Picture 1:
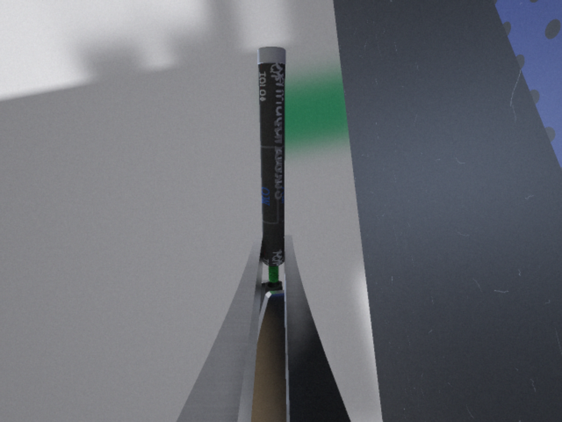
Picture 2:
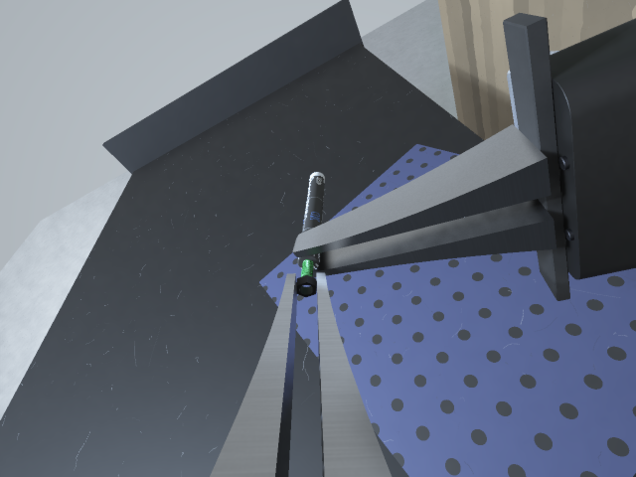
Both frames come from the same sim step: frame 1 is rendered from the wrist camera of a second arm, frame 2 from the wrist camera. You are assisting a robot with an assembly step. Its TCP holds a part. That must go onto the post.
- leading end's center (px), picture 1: x=273, y=284
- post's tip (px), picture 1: x=273, y=279
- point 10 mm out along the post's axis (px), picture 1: x=273, y=294
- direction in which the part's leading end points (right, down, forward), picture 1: [-0.10, -0.94, -0.32]
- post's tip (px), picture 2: x=306, y=278
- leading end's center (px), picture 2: x=306, y=282
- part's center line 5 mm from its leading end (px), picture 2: x=306, y=289
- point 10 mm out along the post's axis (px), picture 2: x=305, y=292
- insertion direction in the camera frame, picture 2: [0.05, -0.58, 0.81]
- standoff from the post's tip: 0.0029 m
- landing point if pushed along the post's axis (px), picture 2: x=306, y=278
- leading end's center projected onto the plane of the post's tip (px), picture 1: x=273, y=280
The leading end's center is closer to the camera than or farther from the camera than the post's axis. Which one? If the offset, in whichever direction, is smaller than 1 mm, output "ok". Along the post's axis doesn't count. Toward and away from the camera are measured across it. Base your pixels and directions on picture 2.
ok
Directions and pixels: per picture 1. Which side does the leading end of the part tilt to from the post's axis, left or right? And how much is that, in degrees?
6° left
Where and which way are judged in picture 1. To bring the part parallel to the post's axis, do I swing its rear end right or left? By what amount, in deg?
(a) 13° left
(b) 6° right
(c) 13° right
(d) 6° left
d
